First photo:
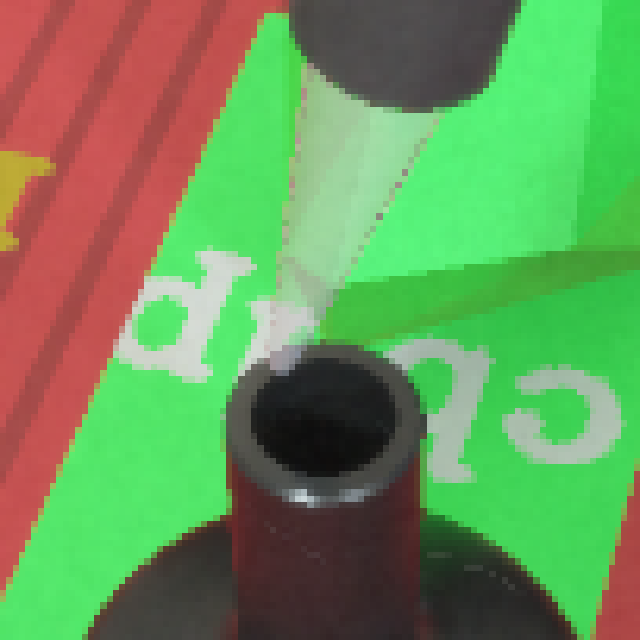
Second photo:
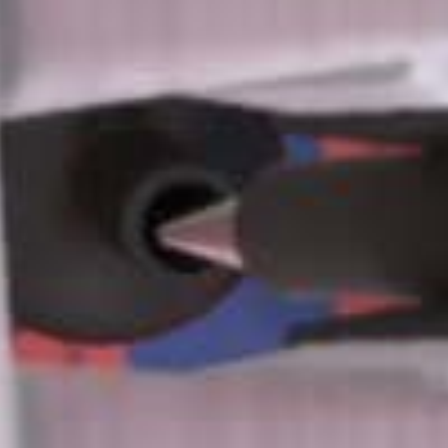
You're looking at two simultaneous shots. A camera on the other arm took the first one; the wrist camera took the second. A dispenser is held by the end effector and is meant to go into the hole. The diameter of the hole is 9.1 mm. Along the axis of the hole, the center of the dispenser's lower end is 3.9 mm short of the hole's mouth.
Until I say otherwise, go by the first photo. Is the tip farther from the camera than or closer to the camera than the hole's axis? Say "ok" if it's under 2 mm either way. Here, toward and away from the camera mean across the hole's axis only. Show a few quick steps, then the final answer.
The first photo: tip at (279, 363), hole at (324, 416)
The second photo: tip at (167, 234), hole at (188, 227)
Let g be the gap along the axis, d the offset away from the first photo's camera, and s the offset to the right in the first photo
s ≈ -2.6 mm
In the first photo it looks 3.3 mm out along the axis: 0.59 g + 0.81 d + 0.01 s = 3.3
In the second photo it looks -1.1 mm out along the axis: 0.28 g - 0.85 d + 0.45 s = -1.1
Solving: g = 4.0 mm, d = 1.2 mm
=> ok
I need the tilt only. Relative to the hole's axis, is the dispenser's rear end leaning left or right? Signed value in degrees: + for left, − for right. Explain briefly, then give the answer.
Tip at (279, 363)
20 mm back along its center line: (363, 122)
If it were straight, that would be at (269, 137)
The difference has a component of 94.4 px right
At about 18.33 px/mm, that's 94.4 / 18.33 = 5.2 mm
Its rear end leans asin(5.2 / 20) = 15° that way, so its tip points left
=> -15
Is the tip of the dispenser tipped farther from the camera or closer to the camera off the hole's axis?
closer
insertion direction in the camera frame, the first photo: [-0.01, 0.61, 0.79]
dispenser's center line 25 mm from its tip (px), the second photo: (287, 230)
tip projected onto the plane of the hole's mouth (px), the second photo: (158, 227)
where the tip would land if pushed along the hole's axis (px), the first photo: (281, 401)
